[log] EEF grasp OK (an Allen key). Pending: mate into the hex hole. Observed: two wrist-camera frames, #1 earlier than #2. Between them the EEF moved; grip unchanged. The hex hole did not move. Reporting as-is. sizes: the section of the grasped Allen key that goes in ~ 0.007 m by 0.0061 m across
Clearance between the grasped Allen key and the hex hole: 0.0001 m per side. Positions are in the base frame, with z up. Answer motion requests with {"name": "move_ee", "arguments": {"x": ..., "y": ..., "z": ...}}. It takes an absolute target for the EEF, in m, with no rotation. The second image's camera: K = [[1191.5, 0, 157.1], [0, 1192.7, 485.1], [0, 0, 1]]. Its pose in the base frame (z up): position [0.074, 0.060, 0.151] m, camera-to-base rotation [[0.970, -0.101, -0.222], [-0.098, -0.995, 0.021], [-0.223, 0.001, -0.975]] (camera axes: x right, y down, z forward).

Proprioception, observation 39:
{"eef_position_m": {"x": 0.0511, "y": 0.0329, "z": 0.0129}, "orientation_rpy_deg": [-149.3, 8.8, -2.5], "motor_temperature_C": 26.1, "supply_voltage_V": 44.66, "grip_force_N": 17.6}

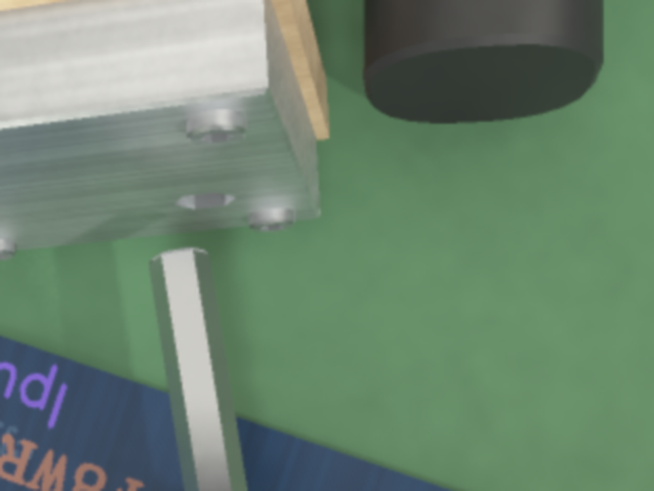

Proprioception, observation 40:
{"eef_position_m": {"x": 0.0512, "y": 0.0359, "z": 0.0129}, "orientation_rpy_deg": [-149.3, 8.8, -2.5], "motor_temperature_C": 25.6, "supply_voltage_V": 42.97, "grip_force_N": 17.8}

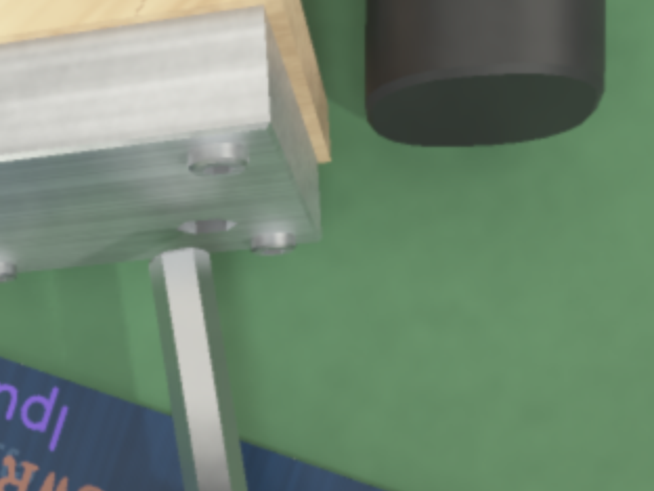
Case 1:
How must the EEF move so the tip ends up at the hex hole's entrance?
{"name": "move_ee", "arguments": {"x": 0.0545, "y": 0.0390, "z": 0.0112}}
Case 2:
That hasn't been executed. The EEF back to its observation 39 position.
{"name": "move_ee", "arguments": {"x": 0.0511, "y": 0.0329, "z": 0.0129}}
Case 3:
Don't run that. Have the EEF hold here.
{"name": "move_ee", "arguments": {"x": 0.0512, "y": 0.0359, "z": 0.0129}}
